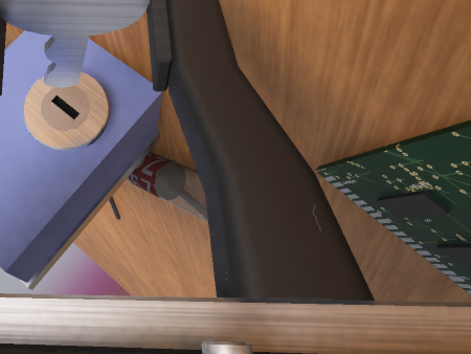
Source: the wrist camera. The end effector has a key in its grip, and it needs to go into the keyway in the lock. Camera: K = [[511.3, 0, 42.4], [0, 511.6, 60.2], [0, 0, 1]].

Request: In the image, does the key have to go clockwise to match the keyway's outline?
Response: Yes.
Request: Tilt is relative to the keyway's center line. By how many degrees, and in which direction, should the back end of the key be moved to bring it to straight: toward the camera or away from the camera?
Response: 8°, away from the camera
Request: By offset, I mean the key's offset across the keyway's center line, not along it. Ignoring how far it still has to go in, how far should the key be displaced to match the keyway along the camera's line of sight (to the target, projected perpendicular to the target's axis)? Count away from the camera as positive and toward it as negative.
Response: +3.7 mm
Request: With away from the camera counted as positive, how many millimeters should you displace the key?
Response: 3.7 mm
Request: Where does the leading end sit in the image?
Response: x=59, y=83
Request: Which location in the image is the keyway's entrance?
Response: x=65, y=107
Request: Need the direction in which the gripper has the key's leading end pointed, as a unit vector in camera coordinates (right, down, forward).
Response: [-0.01, 0.36, 0.93]
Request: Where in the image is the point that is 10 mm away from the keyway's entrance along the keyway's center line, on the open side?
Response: x=61, y=93
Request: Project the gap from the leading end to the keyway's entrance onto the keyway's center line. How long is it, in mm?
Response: 24.3 mm
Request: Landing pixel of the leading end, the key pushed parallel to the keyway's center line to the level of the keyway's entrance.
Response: x=68, y=118
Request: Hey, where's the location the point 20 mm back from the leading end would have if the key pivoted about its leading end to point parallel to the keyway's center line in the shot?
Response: x=49, y=45
